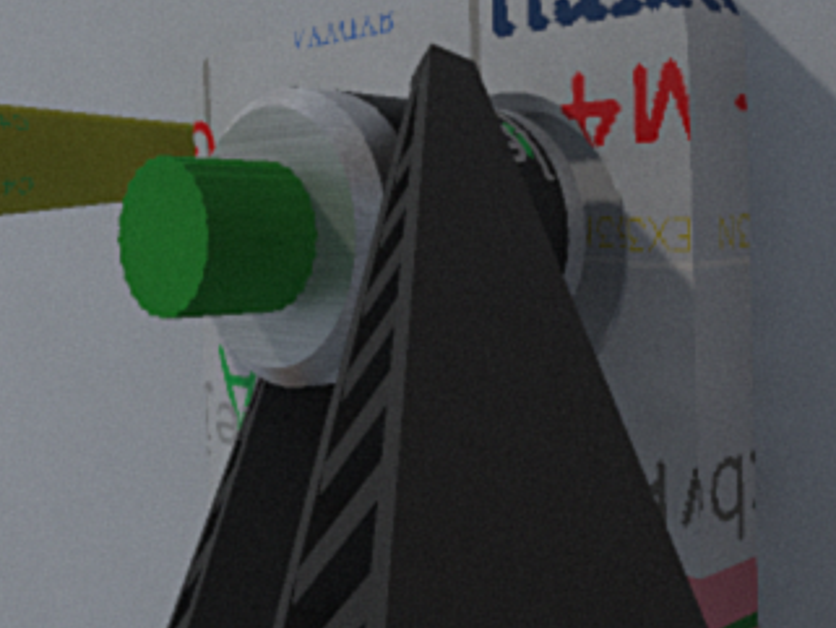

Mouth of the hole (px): x=508, y=245
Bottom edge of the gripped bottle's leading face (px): x=500, y=344
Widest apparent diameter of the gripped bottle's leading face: 216 px
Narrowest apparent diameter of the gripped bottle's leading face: 161 px
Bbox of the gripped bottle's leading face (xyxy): [420, 127, 581, 343]
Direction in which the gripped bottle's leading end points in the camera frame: [0.69, -0.01, 0.72]
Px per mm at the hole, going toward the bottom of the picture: 8.5
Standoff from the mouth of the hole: 1.0 mm
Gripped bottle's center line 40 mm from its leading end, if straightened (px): x=196, y=255
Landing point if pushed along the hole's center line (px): x=501, y=235
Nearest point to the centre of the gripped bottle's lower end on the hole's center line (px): x=502, y=245
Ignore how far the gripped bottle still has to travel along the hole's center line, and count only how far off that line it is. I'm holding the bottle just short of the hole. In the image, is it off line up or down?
up
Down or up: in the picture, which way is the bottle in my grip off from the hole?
up
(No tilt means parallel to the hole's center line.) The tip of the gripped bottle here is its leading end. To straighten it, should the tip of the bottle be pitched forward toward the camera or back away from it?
The tip should be pitched forward toward the camera.
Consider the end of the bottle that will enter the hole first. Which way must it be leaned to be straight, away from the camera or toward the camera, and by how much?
Toward the camera, 3°
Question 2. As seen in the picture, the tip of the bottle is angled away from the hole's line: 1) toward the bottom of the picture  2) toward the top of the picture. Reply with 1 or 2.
1
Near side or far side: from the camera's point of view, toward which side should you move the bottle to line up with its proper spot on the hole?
Near side
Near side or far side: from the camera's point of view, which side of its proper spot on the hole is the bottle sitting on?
Far side
